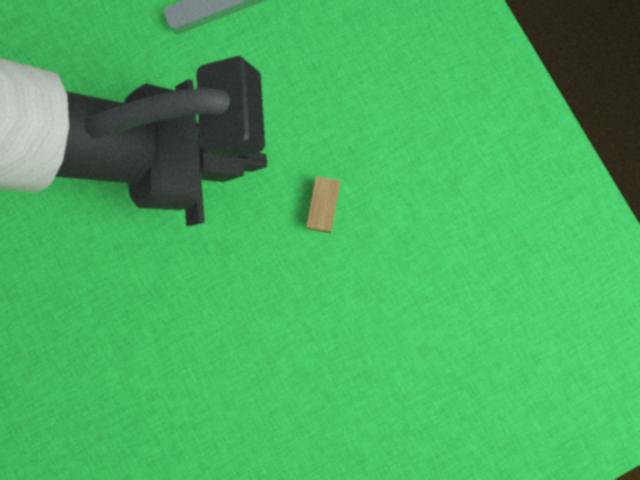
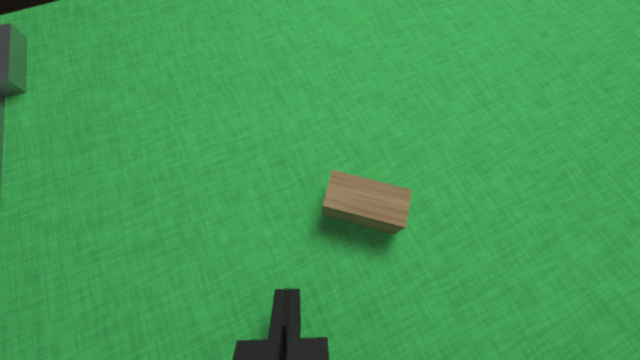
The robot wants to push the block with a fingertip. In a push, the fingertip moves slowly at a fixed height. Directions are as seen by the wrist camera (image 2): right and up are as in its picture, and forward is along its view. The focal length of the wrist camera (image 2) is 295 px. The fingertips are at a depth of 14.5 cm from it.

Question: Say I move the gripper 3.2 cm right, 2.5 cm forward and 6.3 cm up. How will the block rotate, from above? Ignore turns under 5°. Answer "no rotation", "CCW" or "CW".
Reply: CW

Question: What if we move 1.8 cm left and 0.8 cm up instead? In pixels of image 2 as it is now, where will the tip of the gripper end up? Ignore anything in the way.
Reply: (252, 287)

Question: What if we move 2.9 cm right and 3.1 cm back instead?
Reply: (354, 339)

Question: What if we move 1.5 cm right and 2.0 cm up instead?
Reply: (318, 263)
